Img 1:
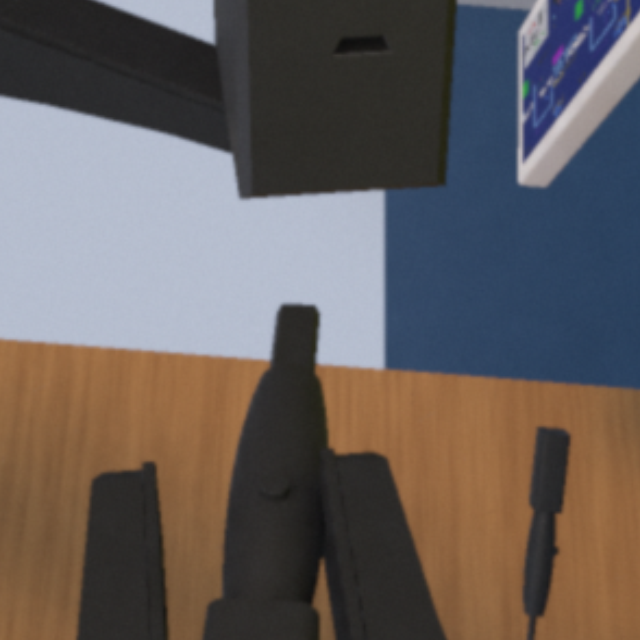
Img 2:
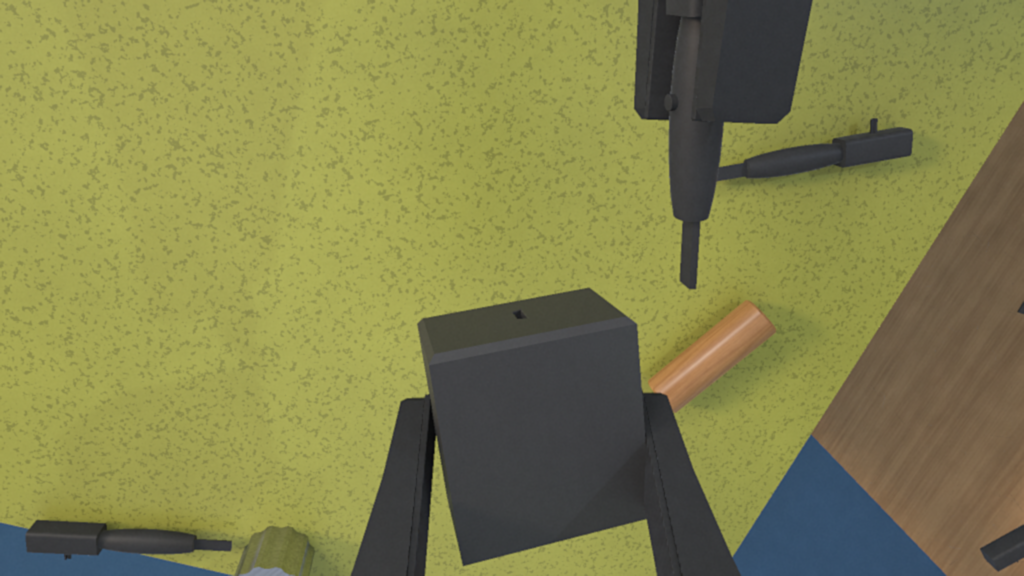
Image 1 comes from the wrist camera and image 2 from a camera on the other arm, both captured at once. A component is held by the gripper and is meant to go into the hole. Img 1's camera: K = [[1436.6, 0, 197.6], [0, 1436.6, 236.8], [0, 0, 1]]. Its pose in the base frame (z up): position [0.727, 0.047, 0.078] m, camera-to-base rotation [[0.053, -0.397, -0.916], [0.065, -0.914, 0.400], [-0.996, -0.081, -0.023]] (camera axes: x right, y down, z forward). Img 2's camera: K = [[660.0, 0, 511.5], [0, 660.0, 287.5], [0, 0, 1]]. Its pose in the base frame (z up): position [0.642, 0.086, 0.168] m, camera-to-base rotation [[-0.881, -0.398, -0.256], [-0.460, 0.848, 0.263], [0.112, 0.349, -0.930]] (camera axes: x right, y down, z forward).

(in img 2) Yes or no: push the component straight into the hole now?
No. Swing the component's tail end 4° left and 9° away from the camera, pivoting on its leading end. Shift the component 29.7 mm left and 3.3 mm towards the camera. Then push it straight in.

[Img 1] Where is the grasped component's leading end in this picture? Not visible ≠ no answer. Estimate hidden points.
(298, 308)

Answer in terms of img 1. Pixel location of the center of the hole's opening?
(362, 45)

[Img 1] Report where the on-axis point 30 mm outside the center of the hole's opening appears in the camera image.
(420, 209)

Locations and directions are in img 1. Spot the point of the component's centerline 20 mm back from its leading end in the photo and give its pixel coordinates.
(285, 433)

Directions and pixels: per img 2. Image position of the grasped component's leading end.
(687, 284)

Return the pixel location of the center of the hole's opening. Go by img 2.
(519, 314)

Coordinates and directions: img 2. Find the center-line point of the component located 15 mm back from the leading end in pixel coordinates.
(691, 203)

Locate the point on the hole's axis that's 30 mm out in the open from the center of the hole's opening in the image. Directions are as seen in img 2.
(498, 143)

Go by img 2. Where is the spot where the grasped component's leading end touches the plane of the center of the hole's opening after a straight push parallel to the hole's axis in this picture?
(687, 294)

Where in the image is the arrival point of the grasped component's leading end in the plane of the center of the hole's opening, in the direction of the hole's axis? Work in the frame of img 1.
(296, 297)

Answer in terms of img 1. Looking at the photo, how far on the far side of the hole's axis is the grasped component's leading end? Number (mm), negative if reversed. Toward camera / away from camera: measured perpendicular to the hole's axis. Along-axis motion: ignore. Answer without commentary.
27.0

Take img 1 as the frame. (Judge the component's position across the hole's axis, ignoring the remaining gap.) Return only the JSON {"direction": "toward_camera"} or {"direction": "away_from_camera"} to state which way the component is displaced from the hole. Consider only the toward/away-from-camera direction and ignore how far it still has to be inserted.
{"direction": "away_from_camera"}
